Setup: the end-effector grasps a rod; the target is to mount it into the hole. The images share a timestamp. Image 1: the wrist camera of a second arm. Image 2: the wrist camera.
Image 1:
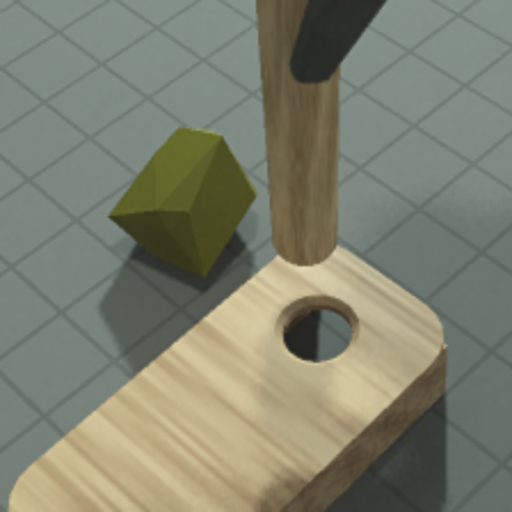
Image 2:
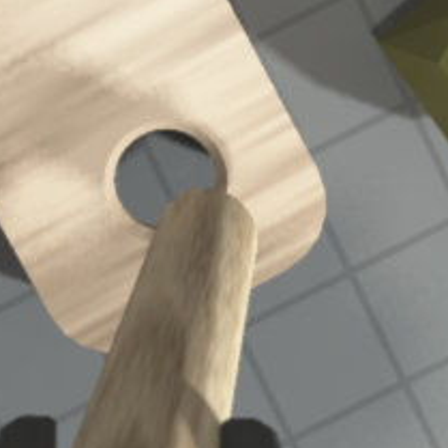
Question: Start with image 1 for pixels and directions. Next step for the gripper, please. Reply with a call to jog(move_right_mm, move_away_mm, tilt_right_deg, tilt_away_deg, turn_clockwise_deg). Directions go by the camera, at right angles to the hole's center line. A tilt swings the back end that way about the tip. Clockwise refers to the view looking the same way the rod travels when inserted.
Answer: jog(0.7, -3.8, -2, 10, 0)
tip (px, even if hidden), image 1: (305, 240)
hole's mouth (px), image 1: (317, 328)
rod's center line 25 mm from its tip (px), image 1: (303, 175)
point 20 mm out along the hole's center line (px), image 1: (311, 272)
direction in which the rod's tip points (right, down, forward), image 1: [0.02, 0.52, 0.85]
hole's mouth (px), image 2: (165, 182)
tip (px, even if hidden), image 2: (207, 235)
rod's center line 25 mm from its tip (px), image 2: (190, 298)
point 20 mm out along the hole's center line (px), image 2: (175, 221)
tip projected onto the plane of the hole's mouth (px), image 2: (191, 183)
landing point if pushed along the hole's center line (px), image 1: (312, 315)
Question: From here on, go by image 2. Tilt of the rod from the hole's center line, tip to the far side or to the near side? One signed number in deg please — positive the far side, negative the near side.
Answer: 3
